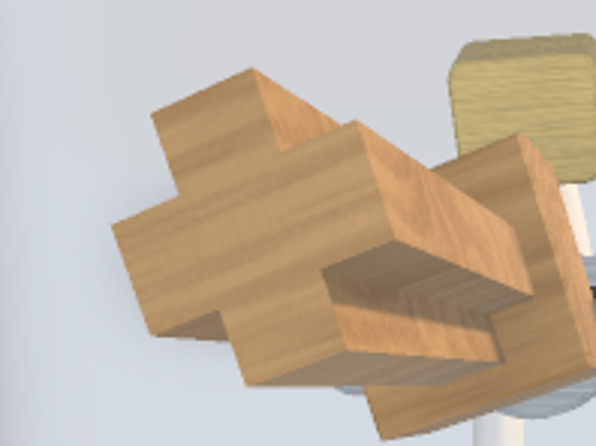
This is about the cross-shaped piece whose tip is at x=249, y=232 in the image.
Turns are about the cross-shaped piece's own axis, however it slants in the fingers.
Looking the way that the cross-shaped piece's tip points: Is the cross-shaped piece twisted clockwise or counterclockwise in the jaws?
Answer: clockwise
